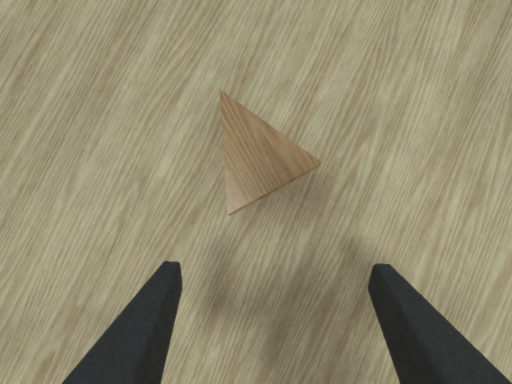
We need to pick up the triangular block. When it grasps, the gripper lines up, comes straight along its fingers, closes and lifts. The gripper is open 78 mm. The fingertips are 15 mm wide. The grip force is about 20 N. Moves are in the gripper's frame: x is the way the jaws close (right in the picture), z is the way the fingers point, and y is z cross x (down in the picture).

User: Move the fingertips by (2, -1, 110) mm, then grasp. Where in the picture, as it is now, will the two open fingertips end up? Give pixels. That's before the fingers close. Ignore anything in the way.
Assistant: (214, 164) and (325, 166)

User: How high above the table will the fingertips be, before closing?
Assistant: 11 mm

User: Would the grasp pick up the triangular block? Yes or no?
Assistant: Yes

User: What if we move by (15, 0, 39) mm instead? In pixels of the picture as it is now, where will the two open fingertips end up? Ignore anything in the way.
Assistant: (226, 222) and (376, 223)

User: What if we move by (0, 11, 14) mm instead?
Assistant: (189, 271) and (357, 273)
